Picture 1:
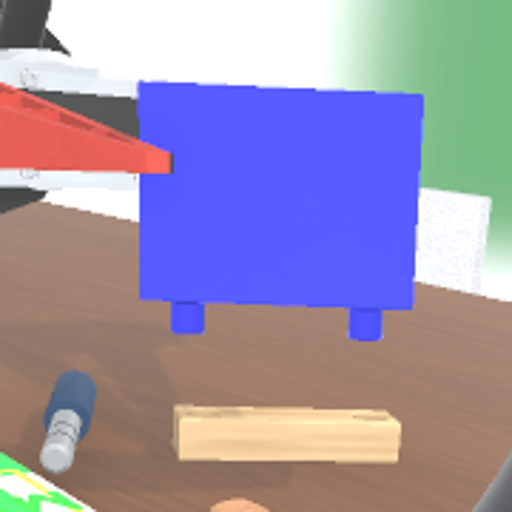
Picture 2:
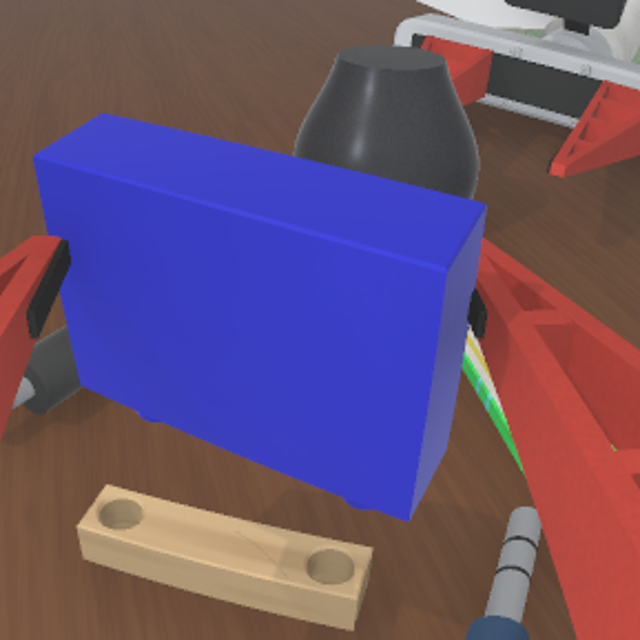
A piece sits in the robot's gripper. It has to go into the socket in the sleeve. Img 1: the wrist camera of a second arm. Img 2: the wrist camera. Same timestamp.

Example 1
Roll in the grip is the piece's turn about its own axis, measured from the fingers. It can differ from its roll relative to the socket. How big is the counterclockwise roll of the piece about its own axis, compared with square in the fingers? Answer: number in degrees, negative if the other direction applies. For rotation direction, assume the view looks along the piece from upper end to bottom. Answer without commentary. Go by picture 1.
-30.0
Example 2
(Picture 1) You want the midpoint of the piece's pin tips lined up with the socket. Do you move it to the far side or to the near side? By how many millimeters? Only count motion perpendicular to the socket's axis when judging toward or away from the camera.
Far side, 5.4 mm
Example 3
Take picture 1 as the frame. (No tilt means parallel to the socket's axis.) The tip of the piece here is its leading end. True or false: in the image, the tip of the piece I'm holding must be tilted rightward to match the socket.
False
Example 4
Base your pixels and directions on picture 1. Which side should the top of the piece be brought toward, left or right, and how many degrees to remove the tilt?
Right, 2.3°
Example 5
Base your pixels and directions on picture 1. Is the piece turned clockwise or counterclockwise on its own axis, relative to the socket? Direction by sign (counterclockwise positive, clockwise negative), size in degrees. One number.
-11.9
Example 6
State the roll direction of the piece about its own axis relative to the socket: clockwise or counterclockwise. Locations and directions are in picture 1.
Clockwise
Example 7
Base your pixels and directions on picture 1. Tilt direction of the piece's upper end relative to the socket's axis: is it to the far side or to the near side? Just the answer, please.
Far side
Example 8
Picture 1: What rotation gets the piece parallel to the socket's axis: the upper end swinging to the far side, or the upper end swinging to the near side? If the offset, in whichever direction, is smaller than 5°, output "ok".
Near side
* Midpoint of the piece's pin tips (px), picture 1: (276, 336)
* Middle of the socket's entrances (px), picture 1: (288, 414)
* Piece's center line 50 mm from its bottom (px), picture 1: (282, 95)
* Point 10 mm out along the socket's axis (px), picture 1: (291, 371)
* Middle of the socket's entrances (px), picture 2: (221, 539)
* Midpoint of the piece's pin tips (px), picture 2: (255, 450)
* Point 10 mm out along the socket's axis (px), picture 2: (219, 499)
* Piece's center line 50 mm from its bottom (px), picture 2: (243, 180)
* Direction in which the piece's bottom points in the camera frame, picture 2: [0.03, 0.85, 0.53]
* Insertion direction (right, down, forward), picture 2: [0.00, 0.91, 0.42]
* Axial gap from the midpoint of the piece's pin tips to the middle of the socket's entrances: 18.7 mm
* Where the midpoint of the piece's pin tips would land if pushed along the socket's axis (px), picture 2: (256, 527)
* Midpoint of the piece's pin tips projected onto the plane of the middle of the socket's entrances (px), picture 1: (271, 418)
